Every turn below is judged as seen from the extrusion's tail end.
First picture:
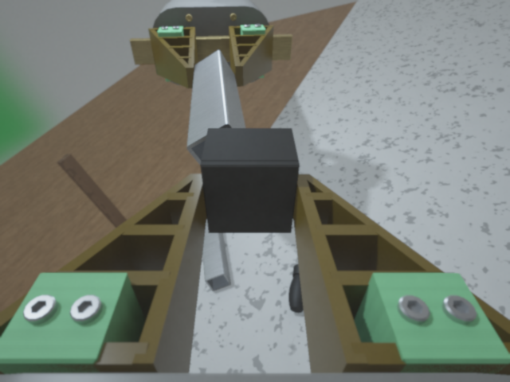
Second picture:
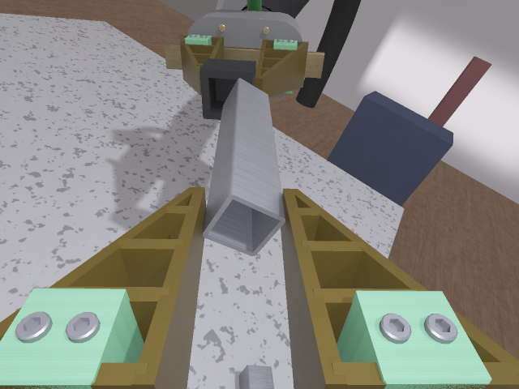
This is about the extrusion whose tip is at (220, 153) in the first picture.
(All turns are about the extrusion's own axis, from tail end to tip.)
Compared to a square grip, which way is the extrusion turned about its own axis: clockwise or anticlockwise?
clockwise
